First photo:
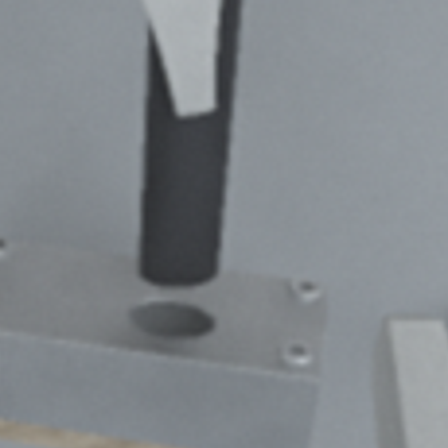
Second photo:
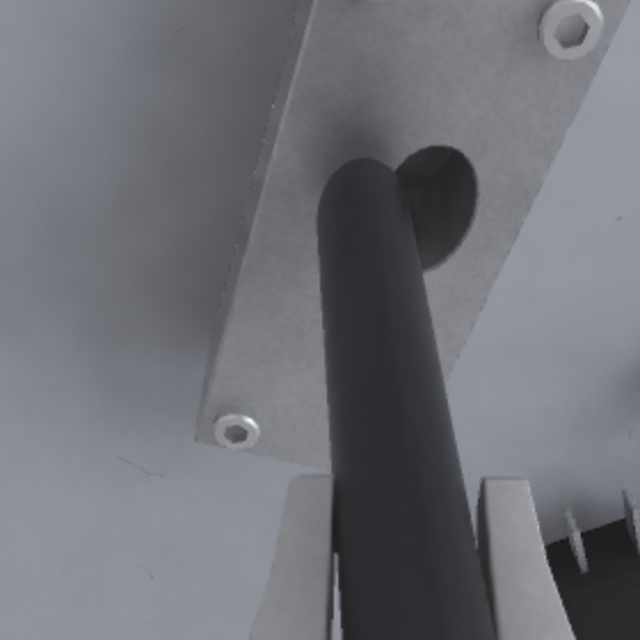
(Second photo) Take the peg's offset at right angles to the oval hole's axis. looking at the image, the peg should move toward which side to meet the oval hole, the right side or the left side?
the right side
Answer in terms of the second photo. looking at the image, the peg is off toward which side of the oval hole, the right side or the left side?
the left side
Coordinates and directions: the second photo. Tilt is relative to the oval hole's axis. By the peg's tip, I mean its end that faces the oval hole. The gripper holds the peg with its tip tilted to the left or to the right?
The tip is tilted to the left.
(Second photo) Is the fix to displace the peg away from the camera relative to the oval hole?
Yes
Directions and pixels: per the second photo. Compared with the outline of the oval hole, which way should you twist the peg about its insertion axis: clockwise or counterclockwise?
Twist it clockwise.
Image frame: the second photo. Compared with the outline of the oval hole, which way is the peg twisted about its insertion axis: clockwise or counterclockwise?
It's twisted counterclockwise.
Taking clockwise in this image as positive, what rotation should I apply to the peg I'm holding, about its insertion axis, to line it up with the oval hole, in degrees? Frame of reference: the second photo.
+17.9°
